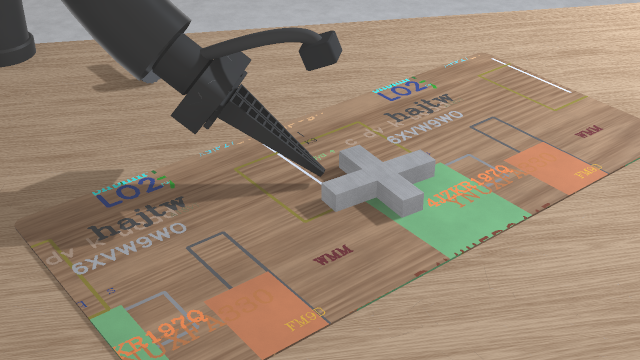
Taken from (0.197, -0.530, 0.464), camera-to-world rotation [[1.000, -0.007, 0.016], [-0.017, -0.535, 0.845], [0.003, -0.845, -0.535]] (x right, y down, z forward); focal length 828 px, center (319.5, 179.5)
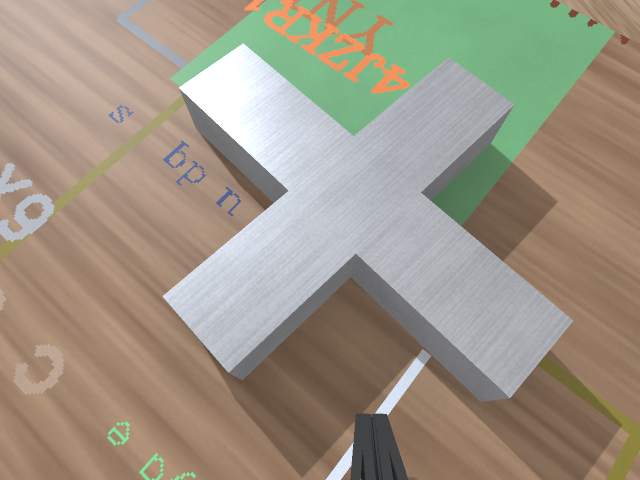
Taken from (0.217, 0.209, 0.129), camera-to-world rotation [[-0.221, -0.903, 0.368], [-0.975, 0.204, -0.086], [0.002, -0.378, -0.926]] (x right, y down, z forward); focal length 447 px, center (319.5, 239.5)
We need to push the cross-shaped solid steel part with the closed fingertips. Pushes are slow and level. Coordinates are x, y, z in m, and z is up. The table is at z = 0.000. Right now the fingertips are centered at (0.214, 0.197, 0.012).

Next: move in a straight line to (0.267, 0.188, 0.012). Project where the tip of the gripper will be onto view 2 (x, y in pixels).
(353, 223)

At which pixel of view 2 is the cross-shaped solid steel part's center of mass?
(352, 207)

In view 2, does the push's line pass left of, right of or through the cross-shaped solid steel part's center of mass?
Through it

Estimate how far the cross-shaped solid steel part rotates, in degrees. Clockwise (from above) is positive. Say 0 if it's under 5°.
0

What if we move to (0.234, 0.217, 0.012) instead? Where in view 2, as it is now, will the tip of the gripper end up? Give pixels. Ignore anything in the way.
(275, 359)
